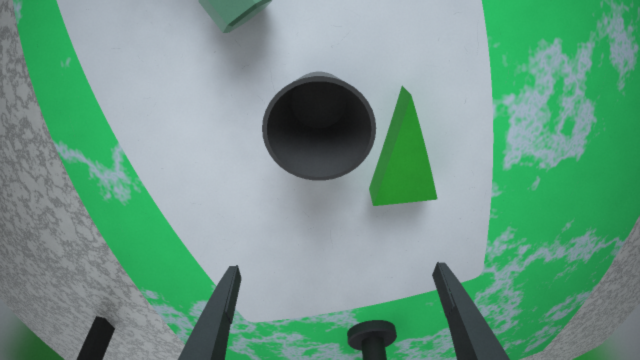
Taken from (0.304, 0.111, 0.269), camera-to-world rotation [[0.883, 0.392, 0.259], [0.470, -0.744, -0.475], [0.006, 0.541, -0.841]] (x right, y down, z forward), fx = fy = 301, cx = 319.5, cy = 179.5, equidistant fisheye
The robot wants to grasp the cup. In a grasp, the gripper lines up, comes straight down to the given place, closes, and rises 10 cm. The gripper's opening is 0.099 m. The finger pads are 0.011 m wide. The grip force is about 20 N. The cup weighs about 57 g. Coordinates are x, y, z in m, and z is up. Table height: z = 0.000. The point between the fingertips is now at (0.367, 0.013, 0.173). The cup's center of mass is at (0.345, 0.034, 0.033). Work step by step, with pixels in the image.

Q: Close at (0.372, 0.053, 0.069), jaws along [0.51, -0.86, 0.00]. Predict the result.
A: Open fingertips: (364, 59) and (362, 184)
Their height above the table: 0.069 m
Way in: clear.
The fingers overlap it by 0.003 m from their tips.
They meet a corner or a slope.
That's too steep for friction to hold.
Answer: It slips out as the fingers close.
